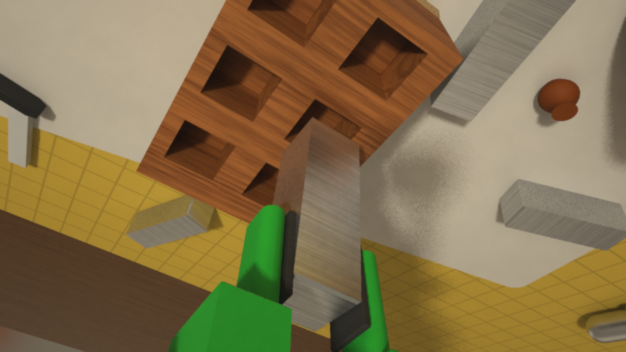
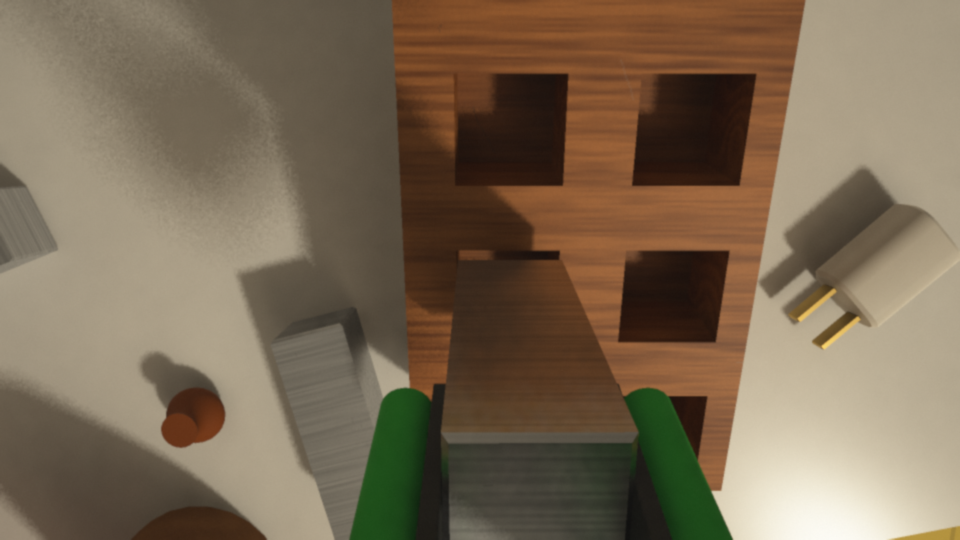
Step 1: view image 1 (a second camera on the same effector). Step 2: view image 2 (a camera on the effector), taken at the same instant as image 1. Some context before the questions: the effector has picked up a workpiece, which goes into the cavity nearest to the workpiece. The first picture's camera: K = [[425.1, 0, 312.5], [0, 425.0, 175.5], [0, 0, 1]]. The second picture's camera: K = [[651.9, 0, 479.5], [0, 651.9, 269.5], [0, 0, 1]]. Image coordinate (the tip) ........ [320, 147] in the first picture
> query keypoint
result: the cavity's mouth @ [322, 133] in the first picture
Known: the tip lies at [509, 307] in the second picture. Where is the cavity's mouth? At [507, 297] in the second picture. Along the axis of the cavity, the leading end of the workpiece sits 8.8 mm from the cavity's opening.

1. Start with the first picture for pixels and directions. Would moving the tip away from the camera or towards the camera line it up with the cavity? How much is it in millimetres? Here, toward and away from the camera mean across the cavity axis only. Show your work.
The first picture: tip at [320, 147], cavity at [322, 133]
The second picture: tip at [509, 307], cavity at [507, 297]
Let g be the gap along the axis, d the offset away from the first picture's camera, and s the offset to the right in the first picture
s ≈ -0.9 mm
In the first picture it looks 5.9 mm out along the axis: 0.55 g + 0.83 d = 5.9
In the second picture it looks 2.2 mm out along the axis: 0.41 g - 0.8 d + 0.43 s = 2.2
Solving: g = 8.8 mm, d = 1.3 mm
So: towards, 1.3 mm
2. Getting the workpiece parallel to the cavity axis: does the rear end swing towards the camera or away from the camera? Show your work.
If it were straight, the workpiece would be seen about 35° from end-on
It's seen about 39° from end-on
Its rear end leans 39 - 35 = 4° away from the camera, so its tip points towards the camera
So: towards
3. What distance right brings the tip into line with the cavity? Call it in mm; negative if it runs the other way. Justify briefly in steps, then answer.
Tip at [320, 147], cavity at [322, 133]
Gap along the axis ≈ 8.8 mm
Pushed straight in, it lands at [320, 135]
Its miss has a component of 2.1 px left
Scale that way ≈ 2.3 px/mm
Offset = 2.1 / 2.3 = 0.9 mm
So: 0.9
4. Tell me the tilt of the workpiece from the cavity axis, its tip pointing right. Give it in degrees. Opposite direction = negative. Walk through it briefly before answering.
Tip at [320, 147]
50 mm back along its center line: [311, 242]
If it were straight, that would be at [318, 235]
The difference has a component of 7.2 px left
At about 3.01 px/mm, that's 7.2 / 3.01 = 2.4 mm
Its rear end leans asin(2.4 / 50) = 3° that way, so its tip points right
So: 3
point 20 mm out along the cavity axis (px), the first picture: [322, 161]
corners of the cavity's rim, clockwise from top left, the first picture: [315, 98], [362, 127], [329, 164], [283, 139]
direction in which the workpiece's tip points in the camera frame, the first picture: [0.07, -0.68, 0.73]
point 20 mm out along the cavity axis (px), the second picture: [510, 336]
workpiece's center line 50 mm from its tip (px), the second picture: [524, 419]
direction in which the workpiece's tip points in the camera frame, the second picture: [0.00, -0.30, 0.96]
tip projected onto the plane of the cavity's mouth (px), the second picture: [507, 291]
